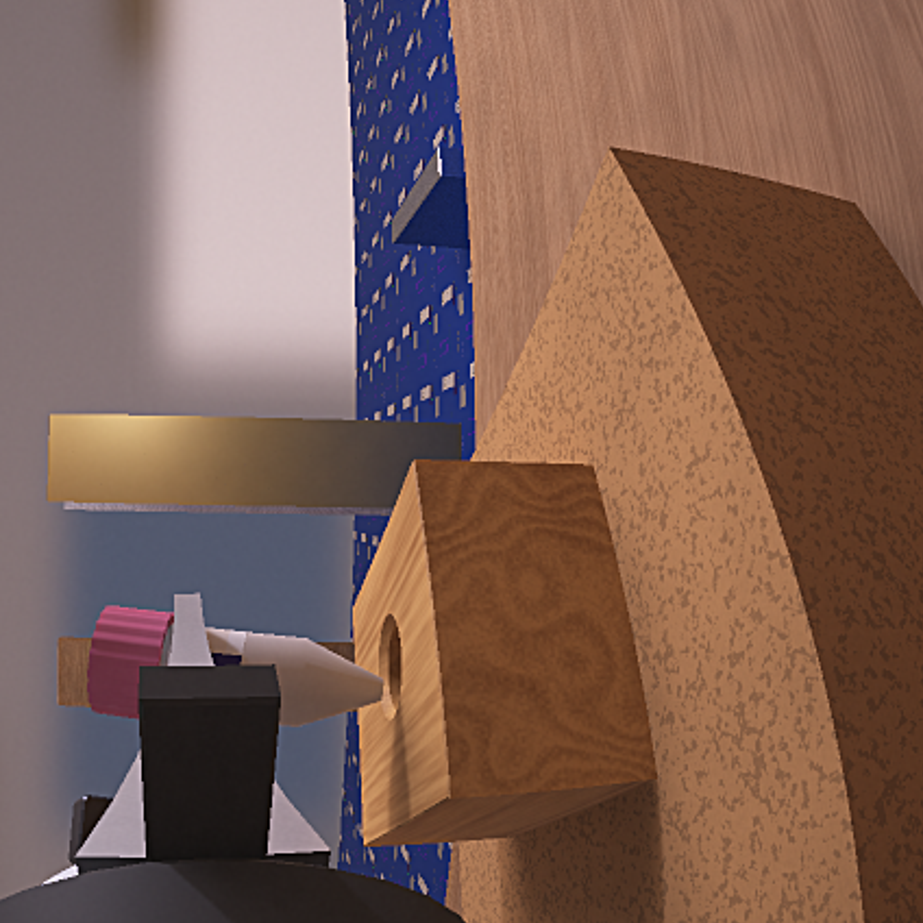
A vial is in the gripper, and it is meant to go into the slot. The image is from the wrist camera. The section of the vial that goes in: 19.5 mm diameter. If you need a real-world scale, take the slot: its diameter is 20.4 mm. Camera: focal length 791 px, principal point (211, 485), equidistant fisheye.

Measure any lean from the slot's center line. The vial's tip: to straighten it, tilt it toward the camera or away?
Away, by 7°.

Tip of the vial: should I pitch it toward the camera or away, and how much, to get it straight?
Away, 7°

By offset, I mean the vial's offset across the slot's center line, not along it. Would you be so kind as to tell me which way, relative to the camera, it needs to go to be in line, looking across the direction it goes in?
Away from the camera

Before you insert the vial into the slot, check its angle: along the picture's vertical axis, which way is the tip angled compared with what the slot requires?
Down

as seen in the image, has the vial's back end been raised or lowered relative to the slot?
it's been raised.

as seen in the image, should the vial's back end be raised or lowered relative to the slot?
it should be lowered.

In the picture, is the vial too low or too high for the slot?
It's too low in the picture.

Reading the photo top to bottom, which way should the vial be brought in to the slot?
Toward the top

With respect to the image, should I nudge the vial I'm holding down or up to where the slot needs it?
up
